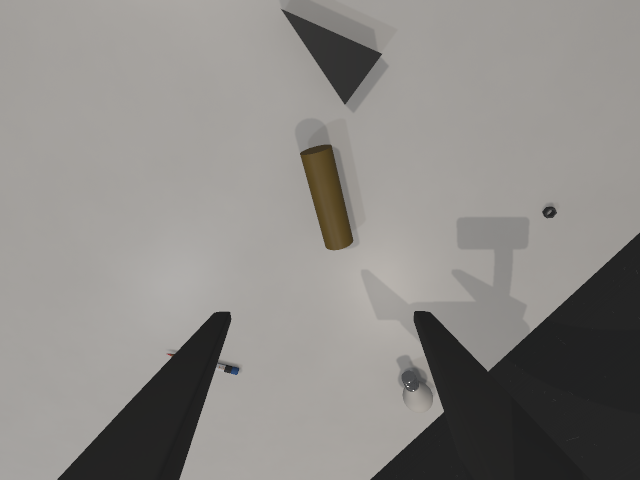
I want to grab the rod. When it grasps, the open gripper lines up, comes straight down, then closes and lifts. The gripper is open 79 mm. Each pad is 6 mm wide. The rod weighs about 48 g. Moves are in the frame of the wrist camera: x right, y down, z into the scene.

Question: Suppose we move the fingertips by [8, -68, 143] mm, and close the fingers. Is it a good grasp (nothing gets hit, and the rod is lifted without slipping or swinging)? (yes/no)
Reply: no

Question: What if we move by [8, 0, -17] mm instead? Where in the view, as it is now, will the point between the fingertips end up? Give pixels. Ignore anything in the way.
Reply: [342, 325]

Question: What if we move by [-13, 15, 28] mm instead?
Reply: [296, 332]

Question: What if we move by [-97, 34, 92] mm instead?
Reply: [183, 334]

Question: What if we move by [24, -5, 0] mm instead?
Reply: [377, 304]

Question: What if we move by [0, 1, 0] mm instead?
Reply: [322, 317]

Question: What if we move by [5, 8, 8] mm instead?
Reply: [333, 329]

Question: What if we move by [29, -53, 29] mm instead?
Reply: [376, 200]

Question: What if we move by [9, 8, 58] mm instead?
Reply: [336, 307]
